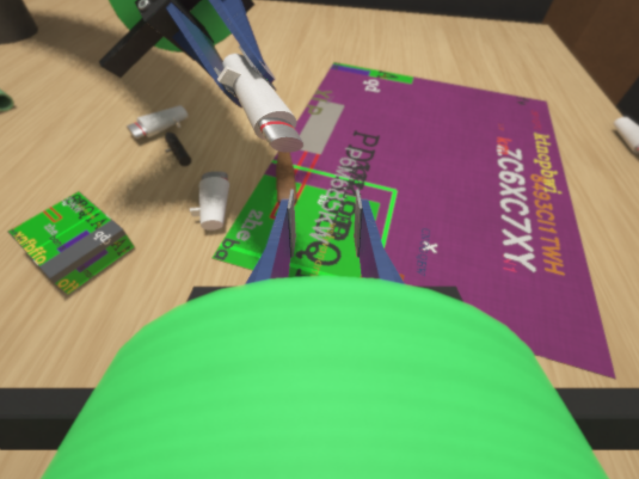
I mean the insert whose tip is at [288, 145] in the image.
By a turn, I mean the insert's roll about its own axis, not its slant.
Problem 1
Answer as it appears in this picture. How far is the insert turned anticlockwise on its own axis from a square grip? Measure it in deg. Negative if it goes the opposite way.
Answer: 17

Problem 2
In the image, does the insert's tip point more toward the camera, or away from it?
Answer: toward
